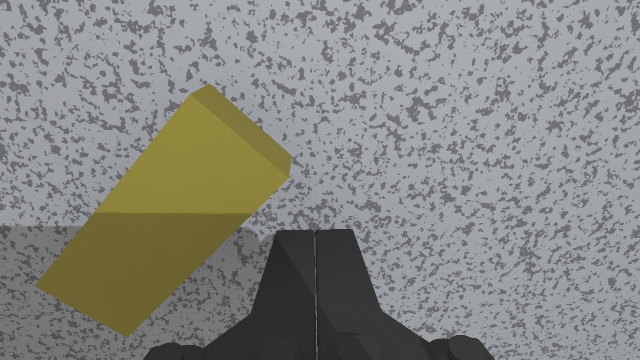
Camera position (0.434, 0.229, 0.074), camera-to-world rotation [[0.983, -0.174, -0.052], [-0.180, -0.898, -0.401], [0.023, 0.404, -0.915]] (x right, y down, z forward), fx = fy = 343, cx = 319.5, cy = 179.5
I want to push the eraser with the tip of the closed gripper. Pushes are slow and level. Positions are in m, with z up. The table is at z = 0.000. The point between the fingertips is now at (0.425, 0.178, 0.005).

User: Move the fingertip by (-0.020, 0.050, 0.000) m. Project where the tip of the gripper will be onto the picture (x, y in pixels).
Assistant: (162, 60)

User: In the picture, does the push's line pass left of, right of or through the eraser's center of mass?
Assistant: Right of it

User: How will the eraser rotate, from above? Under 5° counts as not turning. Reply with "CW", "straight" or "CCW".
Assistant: CCW
